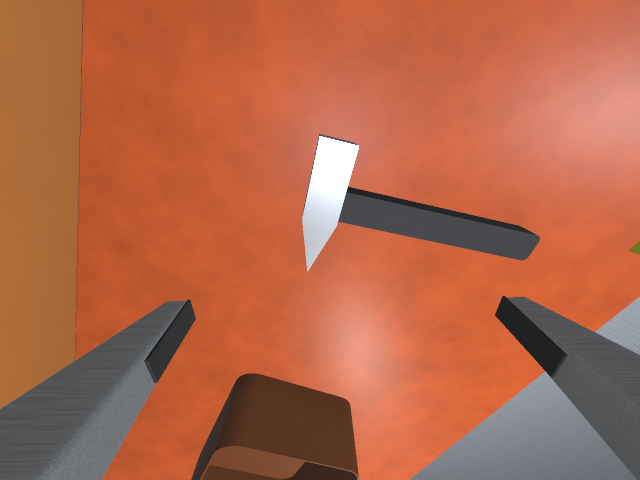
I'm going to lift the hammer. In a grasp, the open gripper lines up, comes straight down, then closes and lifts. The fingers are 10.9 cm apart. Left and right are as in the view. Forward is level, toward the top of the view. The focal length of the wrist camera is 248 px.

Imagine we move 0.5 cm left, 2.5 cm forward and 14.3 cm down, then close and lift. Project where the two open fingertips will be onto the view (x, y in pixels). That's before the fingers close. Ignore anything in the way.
(258, 167) and (389, 166)

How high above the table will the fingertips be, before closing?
1.9 cm

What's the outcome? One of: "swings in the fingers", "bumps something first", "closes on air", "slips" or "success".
swings in the fingers

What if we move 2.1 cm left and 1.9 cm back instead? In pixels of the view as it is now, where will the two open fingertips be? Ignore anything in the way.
(149, 347) and (429, 344)

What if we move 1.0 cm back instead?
(199, 328) and (489, 325)

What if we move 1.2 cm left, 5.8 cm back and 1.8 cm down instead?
(211, 370) and (419, 368)

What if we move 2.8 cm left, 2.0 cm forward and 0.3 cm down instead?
(98, 255) and (427, 252)
